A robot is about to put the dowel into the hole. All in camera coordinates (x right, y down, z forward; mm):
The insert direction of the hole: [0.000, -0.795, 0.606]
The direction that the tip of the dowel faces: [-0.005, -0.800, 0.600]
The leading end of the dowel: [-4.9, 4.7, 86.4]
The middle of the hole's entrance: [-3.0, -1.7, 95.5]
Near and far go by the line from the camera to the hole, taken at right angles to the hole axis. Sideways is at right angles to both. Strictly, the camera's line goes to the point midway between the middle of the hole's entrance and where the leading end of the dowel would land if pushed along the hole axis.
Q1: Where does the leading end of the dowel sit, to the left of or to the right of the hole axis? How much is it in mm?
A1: Left, 2 mm
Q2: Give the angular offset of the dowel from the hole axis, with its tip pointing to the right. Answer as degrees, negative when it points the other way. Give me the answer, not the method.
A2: 0
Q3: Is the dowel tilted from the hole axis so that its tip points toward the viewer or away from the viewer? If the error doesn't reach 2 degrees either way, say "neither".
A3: neither
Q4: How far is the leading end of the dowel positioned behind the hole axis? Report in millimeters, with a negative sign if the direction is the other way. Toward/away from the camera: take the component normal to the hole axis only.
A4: -3
